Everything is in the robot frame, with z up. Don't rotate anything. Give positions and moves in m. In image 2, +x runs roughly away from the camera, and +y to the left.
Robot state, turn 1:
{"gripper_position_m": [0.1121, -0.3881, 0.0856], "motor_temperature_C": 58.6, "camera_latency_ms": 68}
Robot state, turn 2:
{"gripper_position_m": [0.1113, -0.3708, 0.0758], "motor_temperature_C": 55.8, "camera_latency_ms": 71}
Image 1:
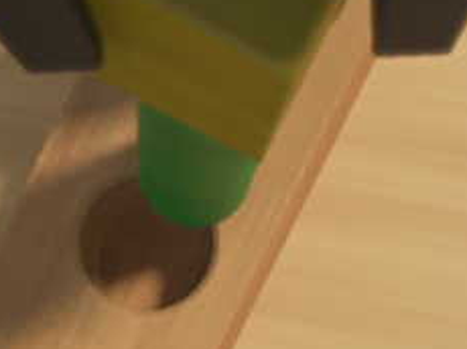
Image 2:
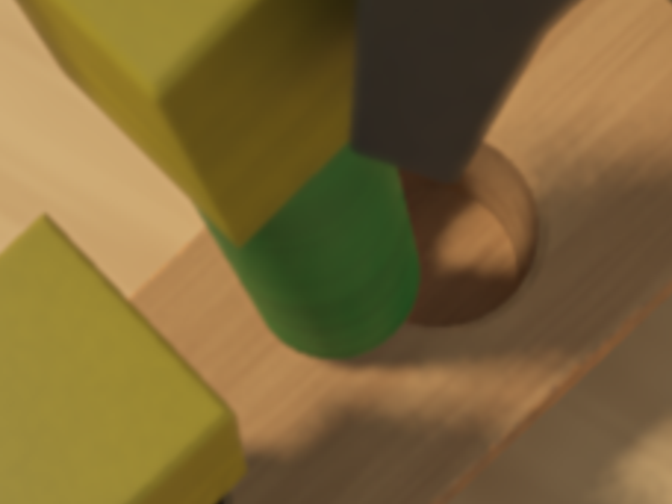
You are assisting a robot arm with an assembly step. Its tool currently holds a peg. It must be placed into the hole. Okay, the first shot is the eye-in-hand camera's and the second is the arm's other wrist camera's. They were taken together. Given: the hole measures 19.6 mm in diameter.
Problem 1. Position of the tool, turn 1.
[0.1121, -0.3881, 0.0856]
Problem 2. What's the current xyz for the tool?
[0.1113, -0.3708, 0.0758]
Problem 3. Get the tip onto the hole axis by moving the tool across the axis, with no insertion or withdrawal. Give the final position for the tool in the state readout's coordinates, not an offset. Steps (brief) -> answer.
Now at [0.1113, -0.3708, 0.0758]
Move by [0.0072, -0.0094, 0.0000]
x: 0.1113 + 0.0072 = 0.1185
y: -0.3708 - 0.0094 = -0.3802
z: 0.0758 + 0.0000 = 0.0758
Answer: [0.1185, -0.3802, 0.0758]
